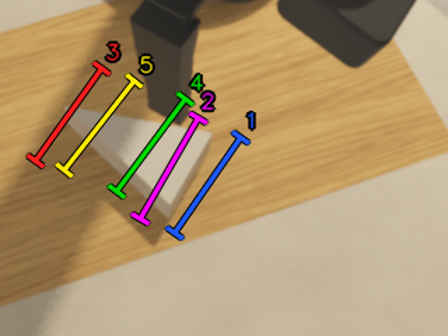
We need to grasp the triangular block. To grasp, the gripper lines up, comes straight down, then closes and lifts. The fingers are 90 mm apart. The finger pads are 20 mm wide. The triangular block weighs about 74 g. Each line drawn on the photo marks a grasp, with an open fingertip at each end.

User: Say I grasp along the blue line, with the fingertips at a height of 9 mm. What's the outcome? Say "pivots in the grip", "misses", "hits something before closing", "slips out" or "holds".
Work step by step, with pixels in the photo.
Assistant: Open fingertips: [174, 233] and [240, 137]
Way in: clear.
Between the pads: nothing. They close 1 mm to the side of it.
Answer: misses
